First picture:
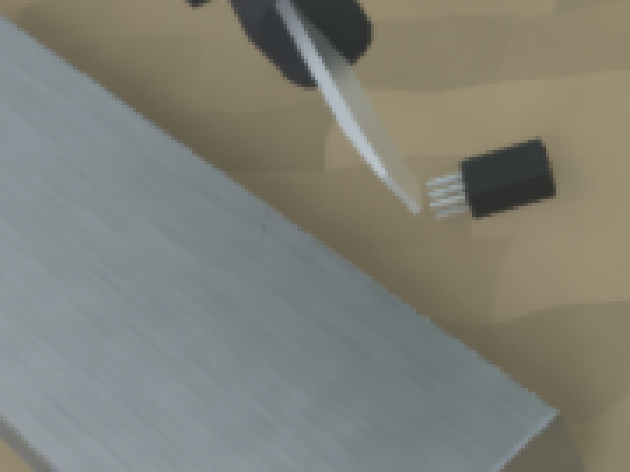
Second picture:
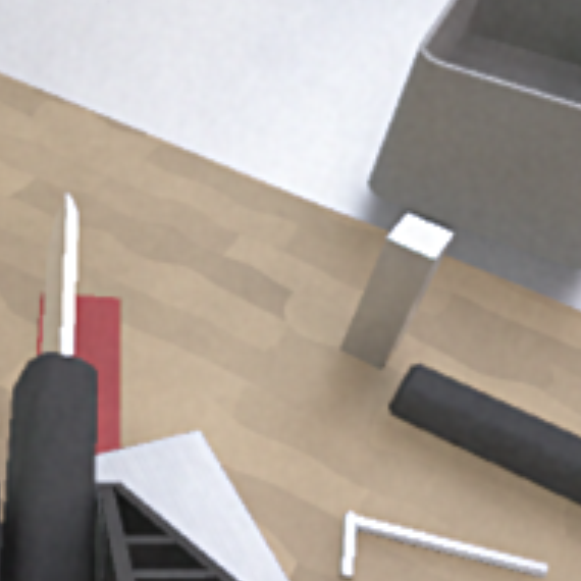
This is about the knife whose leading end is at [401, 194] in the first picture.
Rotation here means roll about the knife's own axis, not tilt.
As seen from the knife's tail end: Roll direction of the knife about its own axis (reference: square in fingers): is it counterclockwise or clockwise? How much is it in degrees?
Clockwise, 19°
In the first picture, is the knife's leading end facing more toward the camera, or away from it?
Toward
